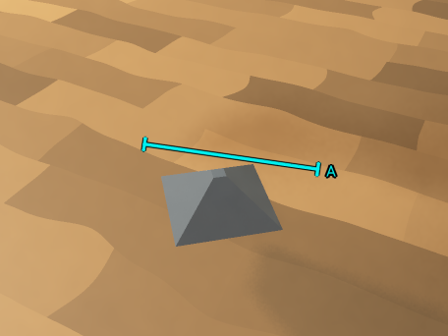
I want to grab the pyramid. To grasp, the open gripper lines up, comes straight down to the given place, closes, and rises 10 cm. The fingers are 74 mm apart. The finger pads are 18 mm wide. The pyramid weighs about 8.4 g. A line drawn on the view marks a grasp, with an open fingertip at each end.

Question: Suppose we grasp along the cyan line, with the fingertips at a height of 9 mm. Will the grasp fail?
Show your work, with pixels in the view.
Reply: Open fingertips: (144, 144) and (317, 169)
Way in: clear.
The fingers overlap it by 2 mm from their tips.
They meet a corner or a slope.
That's too steep for friction to hold.
Answer: Yes.
